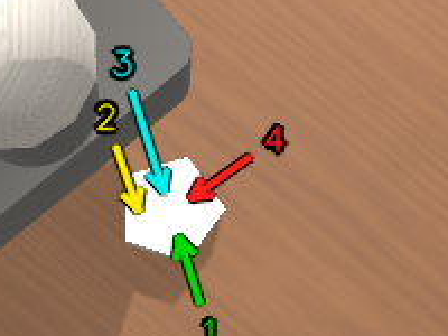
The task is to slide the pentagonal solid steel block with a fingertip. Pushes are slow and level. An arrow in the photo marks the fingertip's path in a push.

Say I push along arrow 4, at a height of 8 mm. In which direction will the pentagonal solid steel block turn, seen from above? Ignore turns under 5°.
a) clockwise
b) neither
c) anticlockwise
b
